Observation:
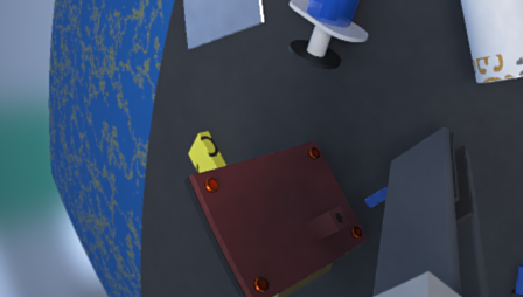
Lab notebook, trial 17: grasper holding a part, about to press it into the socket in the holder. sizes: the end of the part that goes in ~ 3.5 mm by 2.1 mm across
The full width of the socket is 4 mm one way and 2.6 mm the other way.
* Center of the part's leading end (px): (368, 203)
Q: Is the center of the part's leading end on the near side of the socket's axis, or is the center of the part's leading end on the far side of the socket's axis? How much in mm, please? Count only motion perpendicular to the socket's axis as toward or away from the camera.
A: Near side, 1 mm
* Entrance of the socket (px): (339, 218)
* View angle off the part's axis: 60°
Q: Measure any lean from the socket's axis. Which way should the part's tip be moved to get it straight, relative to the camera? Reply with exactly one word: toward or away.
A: away
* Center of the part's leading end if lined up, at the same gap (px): (369, 202)
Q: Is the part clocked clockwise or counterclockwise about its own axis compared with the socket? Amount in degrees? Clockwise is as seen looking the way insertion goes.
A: Unclear from this view: somewhere between 14° clockwise and 25° counterclockwise. I'd look again from closer, or from another side.
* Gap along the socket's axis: 17 mm
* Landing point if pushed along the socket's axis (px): (337, 218)
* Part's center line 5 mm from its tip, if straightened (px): (378, 198)
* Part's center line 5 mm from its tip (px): (379, 196)
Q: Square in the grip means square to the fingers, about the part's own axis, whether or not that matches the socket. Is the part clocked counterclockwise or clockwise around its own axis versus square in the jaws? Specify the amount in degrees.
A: Can't tell exactly from this view: somewhere between 44° clockwise and 5° clockwise. I'd look again from closer, or from another side.
